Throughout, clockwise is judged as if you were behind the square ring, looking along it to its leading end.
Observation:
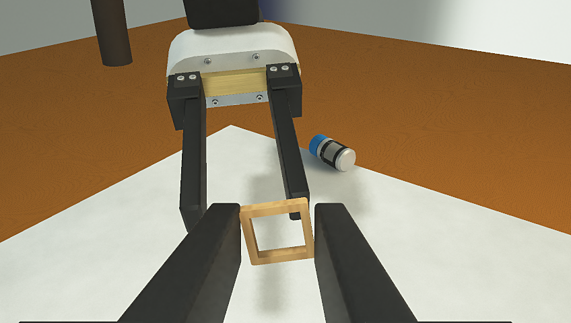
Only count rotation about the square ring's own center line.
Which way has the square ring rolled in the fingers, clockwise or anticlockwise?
Anticlockwise

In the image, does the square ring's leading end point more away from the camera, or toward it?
Away
